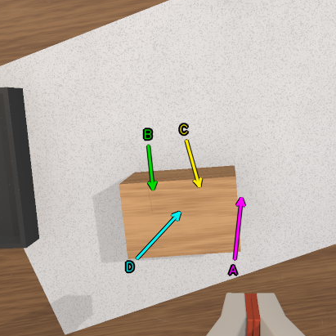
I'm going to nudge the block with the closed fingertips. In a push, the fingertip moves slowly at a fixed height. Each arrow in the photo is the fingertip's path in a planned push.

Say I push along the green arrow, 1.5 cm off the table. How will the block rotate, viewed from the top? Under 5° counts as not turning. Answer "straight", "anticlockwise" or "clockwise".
anticlockwise
